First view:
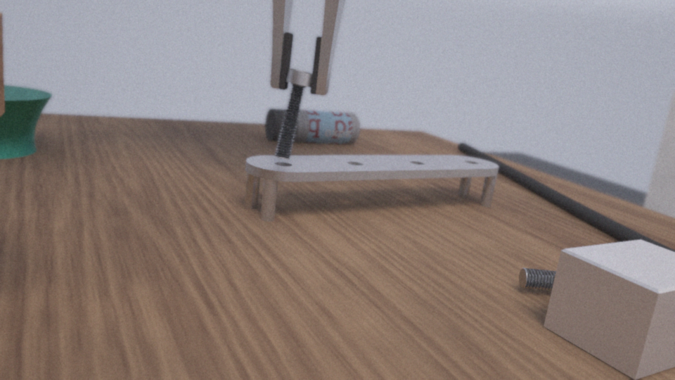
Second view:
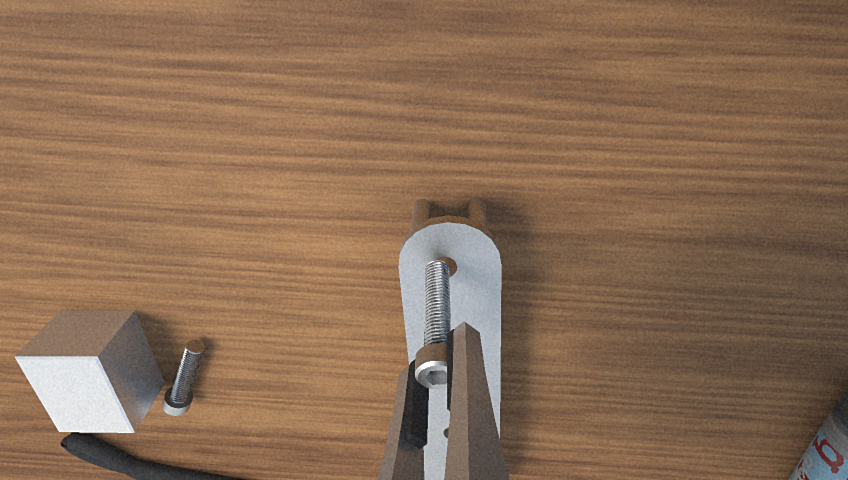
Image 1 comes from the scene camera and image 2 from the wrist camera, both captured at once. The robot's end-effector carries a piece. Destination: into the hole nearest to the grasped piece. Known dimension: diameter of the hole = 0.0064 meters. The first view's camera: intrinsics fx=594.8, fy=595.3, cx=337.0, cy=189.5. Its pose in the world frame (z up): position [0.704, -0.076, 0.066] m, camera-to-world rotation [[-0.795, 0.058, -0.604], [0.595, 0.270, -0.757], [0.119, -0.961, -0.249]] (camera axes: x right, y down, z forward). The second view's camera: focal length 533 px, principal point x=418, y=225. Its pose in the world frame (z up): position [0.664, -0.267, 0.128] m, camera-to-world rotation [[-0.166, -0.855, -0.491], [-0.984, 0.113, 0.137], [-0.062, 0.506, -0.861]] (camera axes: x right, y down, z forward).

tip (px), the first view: x=282, y=157
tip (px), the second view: x=437, y=268
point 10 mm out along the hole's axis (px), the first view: x=286, y=137
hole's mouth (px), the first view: x=283, y=164
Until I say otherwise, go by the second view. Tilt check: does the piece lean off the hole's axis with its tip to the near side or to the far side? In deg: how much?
9° to the near side
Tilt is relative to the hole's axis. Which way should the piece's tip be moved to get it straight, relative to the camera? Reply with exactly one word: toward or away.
away
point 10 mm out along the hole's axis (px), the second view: x=443, y=291
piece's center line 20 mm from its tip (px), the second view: x=437, y=332
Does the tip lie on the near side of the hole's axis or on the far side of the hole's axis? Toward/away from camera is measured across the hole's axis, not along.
near side
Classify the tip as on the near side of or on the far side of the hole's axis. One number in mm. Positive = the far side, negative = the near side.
-1.5
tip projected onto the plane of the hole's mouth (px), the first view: x=281, y=165
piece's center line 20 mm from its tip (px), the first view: x=294, y=102
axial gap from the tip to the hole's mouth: 2.8 mm
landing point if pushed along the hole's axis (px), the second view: x=437, y=262
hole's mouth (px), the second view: x=444, y=267
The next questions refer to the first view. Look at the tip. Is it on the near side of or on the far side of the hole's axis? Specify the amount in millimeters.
2.2 mm to the near side
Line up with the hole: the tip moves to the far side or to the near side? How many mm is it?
2.2 mm to the far side
